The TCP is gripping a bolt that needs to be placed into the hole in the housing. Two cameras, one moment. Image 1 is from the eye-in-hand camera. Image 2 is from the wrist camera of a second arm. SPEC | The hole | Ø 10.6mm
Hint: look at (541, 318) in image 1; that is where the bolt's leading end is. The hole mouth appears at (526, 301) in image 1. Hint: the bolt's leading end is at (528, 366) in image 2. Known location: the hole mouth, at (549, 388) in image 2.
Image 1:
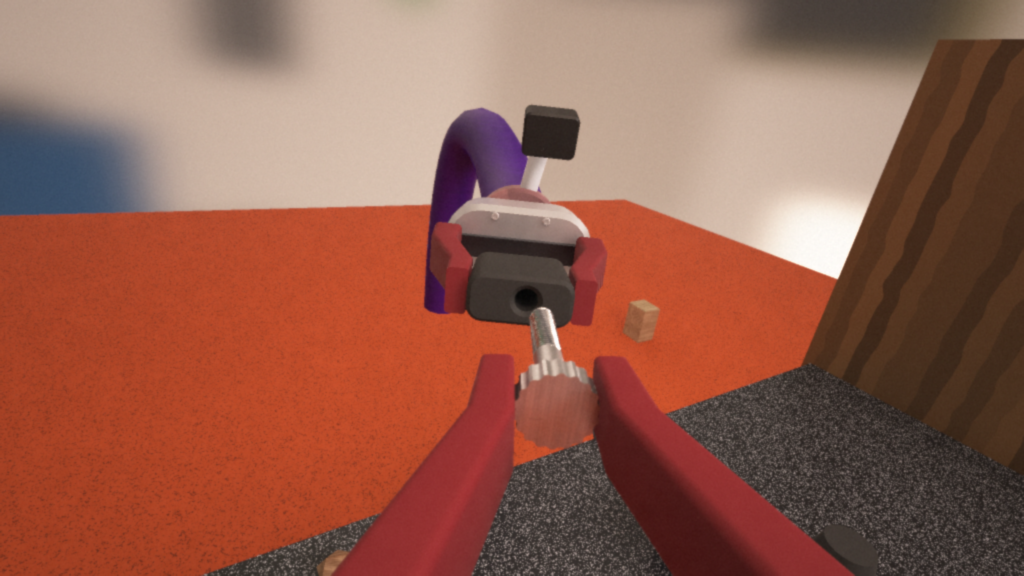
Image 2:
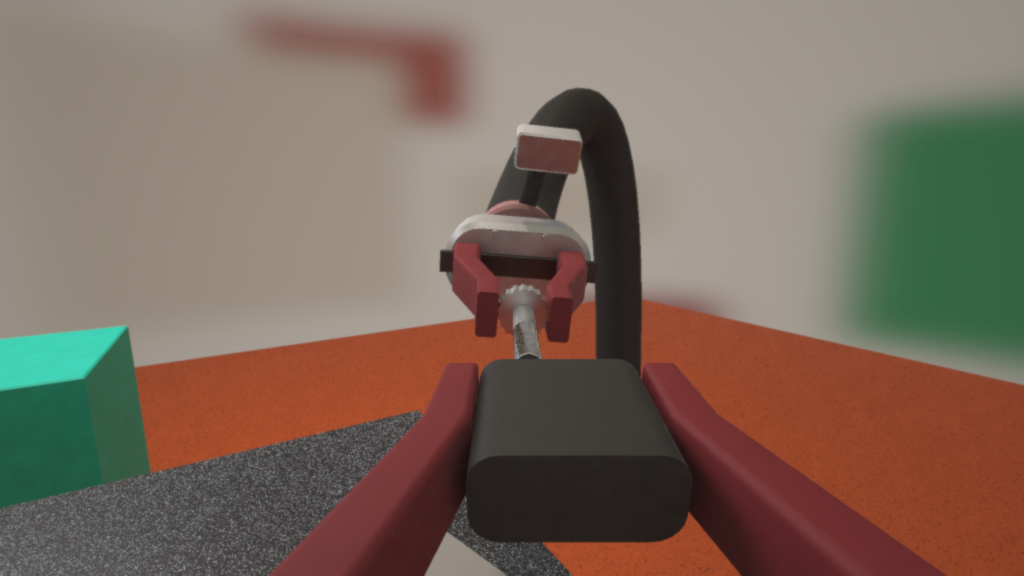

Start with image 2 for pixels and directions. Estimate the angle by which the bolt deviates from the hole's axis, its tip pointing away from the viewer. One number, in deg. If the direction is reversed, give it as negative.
-3
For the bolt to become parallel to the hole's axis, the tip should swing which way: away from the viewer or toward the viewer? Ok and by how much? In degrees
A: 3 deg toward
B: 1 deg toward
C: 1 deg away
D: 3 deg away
D
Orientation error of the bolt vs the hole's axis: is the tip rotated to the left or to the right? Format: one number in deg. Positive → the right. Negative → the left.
1
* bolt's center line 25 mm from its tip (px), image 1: (545, 345)
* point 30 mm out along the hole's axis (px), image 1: (528, 325)
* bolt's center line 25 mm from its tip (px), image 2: (525, 339)
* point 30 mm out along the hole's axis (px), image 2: (543, 346)
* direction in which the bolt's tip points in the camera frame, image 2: [0.01, 0.26, -0.97]
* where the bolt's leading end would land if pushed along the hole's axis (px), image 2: (530, 392)
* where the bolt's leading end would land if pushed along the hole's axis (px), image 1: (539, 305)
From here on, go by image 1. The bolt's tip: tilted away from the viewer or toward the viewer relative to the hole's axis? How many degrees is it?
3 deg toward
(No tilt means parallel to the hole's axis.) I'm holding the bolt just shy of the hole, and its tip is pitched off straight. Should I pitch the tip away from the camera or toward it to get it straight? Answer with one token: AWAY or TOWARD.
AWAY
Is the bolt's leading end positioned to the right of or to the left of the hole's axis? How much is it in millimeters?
5.3 mm right
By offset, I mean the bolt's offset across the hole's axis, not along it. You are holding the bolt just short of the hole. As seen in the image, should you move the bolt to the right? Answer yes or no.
No
